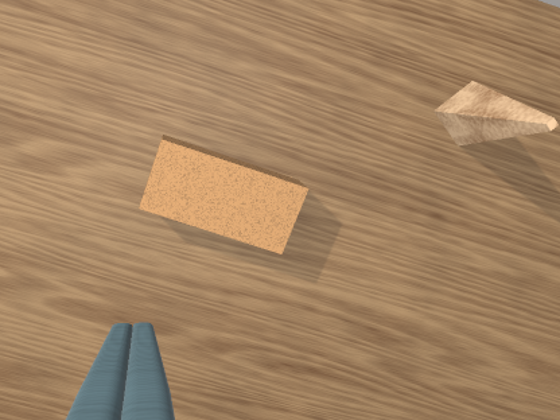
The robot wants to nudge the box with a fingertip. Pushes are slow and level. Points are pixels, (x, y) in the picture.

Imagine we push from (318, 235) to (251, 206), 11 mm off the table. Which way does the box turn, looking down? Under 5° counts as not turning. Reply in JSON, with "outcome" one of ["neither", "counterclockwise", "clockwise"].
{"outcome": "neither"}

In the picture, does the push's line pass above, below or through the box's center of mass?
Through it

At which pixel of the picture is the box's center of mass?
(221, 193)

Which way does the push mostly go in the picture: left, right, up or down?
left
